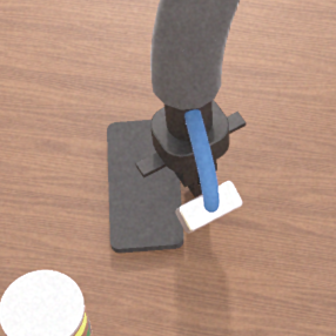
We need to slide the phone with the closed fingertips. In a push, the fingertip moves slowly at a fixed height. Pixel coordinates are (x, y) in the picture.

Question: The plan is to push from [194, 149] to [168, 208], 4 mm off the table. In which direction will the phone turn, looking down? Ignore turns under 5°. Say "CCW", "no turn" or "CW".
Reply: CW
